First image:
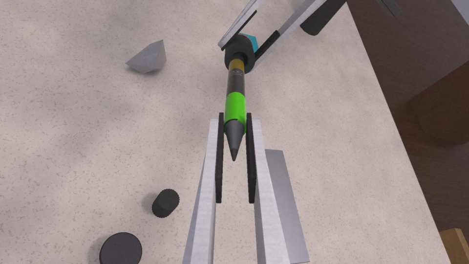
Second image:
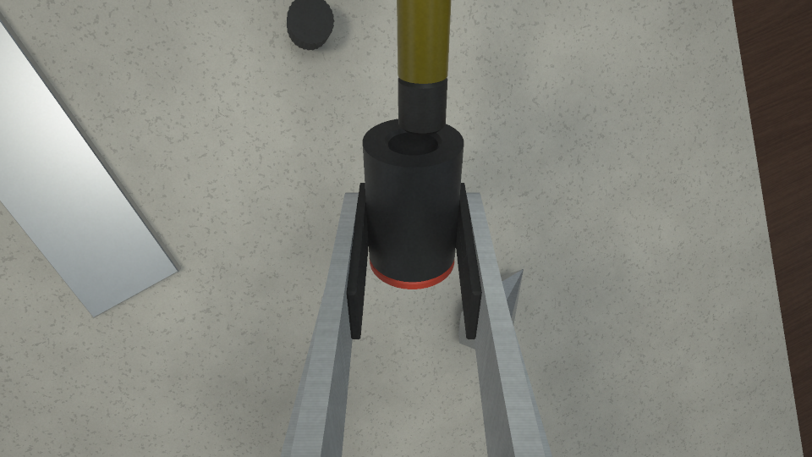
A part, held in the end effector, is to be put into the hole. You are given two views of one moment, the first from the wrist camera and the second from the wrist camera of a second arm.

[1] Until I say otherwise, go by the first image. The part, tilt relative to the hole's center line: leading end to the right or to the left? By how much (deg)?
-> 1.3° right

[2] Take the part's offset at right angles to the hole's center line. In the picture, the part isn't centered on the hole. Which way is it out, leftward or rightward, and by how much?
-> Leftward, 2.3 mm

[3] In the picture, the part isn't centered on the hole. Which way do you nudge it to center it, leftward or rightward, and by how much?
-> Rightward, 2.3 mm

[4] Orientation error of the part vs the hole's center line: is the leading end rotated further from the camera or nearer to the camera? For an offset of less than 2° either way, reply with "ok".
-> ok

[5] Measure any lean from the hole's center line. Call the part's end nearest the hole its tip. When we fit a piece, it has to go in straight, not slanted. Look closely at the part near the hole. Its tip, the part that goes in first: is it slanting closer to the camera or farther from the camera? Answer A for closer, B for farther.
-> A
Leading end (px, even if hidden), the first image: x=236, y=60
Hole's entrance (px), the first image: x=239, y=60
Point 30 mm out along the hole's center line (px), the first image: x=240, y=74
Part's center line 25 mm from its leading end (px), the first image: x=236, y=73
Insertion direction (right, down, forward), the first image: [0.00, -0.50, 0.87]
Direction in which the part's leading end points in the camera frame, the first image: [0.02, -0.52, 0.85]
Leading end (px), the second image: x=422, y=126
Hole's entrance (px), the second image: x=413, y=140
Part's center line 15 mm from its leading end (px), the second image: x=423, y=57
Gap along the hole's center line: 0.0026 m
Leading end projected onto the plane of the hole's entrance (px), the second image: x=421, y=137
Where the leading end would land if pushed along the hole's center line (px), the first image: x=236, y=59
